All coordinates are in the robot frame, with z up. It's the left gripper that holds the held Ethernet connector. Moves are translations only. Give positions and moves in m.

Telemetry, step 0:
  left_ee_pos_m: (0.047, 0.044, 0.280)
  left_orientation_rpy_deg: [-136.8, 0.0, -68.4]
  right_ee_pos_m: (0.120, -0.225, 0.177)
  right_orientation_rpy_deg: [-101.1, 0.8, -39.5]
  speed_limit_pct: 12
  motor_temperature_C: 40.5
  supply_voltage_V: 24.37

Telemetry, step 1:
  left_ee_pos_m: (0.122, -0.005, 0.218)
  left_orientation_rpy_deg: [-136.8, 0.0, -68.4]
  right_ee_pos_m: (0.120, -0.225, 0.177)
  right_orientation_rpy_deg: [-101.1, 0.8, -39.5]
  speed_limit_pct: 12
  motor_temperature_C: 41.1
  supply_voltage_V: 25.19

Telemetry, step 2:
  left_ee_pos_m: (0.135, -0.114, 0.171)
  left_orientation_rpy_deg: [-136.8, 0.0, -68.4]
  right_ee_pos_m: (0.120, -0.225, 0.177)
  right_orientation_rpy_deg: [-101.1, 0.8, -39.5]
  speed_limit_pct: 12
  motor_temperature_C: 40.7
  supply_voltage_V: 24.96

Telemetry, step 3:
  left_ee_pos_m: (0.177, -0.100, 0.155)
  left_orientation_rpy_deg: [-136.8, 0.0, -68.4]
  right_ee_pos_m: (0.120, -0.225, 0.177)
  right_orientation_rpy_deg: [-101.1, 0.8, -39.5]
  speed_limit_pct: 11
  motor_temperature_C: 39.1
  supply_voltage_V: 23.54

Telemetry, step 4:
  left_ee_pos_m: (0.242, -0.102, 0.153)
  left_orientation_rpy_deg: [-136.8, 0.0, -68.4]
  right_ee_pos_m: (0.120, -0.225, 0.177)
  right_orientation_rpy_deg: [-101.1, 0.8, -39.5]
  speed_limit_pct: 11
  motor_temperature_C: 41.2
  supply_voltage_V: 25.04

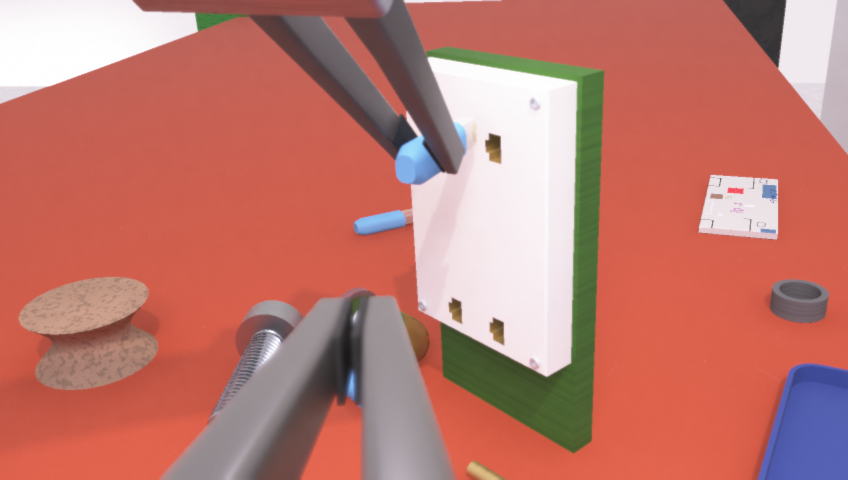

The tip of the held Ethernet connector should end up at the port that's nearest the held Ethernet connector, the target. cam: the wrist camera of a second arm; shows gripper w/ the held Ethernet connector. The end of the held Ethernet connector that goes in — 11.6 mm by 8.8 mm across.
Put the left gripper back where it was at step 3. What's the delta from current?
(-0.065, 0.002, 0.002)
